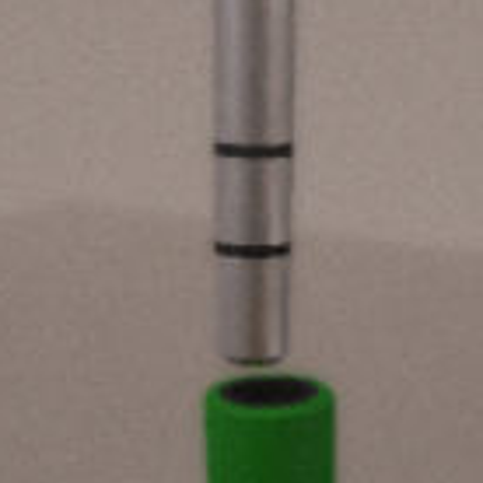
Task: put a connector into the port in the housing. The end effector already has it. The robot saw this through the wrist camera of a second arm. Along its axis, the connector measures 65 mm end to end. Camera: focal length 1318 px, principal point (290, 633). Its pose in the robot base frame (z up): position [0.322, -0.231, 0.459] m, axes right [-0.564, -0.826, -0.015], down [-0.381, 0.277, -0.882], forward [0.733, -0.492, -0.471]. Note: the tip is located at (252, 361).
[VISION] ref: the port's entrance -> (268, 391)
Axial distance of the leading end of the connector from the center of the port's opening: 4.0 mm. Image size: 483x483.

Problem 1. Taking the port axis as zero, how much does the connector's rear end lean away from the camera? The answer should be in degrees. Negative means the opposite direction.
+2.9

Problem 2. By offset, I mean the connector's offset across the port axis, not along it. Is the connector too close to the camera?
Yes.

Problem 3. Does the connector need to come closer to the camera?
No.

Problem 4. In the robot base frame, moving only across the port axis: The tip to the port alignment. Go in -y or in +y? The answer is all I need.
-y

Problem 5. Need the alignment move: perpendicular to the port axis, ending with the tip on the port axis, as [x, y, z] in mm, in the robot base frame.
[2.7, -3.3, 0.0]

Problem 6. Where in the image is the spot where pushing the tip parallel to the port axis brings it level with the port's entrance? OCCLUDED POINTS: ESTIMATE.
(253, 406)

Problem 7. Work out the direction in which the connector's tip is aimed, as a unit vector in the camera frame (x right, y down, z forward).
[-0.02, 0.90, 0.43]

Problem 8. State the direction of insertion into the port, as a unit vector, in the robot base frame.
[0.01, 0.00, -1.00]

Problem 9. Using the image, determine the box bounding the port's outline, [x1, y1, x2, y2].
[229, 379, 307, 404]

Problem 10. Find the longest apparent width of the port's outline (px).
78

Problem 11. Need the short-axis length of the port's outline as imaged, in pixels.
24

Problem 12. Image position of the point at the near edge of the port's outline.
(269, 404)

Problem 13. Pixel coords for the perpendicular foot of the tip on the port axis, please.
(267, 346)
